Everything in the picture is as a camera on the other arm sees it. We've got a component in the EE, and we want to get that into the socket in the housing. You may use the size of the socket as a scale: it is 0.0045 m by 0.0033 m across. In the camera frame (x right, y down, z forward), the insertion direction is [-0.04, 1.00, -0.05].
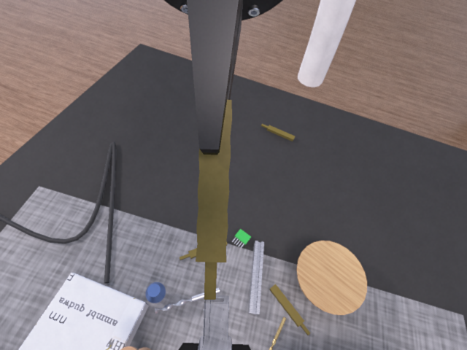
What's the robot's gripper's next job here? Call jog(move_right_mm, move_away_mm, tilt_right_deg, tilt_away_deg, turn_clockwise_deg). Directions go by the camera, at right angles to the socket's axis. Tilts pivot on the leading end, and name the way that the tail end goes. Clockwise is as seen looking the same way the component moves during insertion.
jog(2.4, -0.1, 0, 7, 2)

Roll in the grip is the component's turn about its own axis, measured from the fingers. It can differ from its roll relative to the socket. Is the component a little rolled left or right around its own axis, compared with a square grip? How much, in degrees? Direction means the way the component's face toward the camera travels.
Can't tell exactly from this view: somewhere between 7.0° left and 34.0° right. I'd look again from closer, or from another side.
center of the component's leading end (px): (210, 297)
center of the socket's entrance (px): (217, 299)
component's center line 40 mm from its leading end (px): (214, 179)
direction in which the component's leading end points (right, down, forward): [-0.04, 1.00, 0.06]
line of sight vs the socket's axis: 67.6°
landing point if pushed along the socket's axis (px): (209, 299)
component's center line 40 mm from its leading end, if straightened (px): (214, 179)
